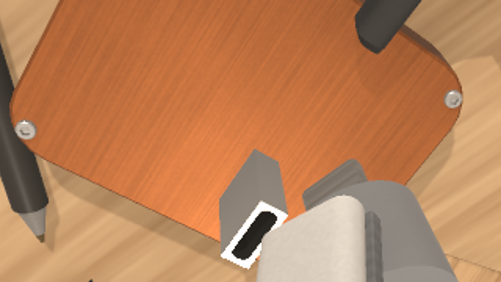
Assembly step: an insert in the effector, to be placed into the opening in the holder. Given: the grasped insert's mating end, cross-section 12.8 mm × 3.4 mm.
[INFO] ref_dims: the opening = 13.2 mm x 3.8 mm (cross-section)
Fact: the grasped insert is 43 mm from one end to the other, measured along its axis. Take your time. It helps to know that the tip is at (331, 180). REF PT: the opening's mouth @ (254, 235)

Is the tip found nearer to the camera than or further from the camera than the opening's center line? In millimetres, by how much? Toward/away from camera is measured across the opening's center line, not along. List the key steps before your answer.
Tip at (331, 180), opening at (254, 235)
Gap along the axis ≈ 11.5 mm
Pushed straight in, it lands at (323, 152)
Its miss has a component of 69.7 px nearer to the camera
Scale that way ≈ 4.16 px/mm
Offset = 69.7 / 4.16 = 16.8 mm
Answer: nearer, 16.8 mm

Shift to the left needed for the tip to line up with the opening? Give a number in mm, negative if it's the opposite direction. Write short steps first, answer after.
Tip at (331, 180), opening at (254, 235)
Gap along the axis ≈ 11.5 mm
Pushed straight in, it lands at (323, 152)
Its miss has a component of 83.1 px to the right
Scale that way ≈ 4.84 px/mm
Offset = 83.1 / 4.84 = 17.2 mm
Answer: 17.2

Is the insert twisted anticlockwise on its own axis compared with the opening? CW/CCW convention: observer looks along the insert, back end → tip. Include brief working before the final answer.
Across its tip, its midline runs from (305, 198) to (357, 162)
Matched to the opening, that would run from (313, 204) to (350, 155)
So it's rolled about 19° clockwise
Answer: no

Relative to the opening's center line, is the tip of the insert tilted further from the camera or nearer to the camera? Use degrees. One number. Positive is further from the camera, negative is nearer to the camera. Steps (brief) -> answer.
Tip at (331, 180)
10 mm back along its center line: (340, 208)
If it were straight, that would be at (339, 208)
The difference has a component of 0.2 px nearer to the camera
At about 4.75 px/mm, that's 0.2 / 4.75 = 0.0 mm
Its back end leans asin(0.0 / 10) = 0° that way
Answer: 0

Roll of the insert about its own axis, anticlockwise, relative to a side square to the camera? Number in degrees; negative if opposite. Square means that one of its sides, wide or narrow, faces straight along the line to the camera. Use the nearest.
19
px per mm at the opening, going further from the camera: 3.9
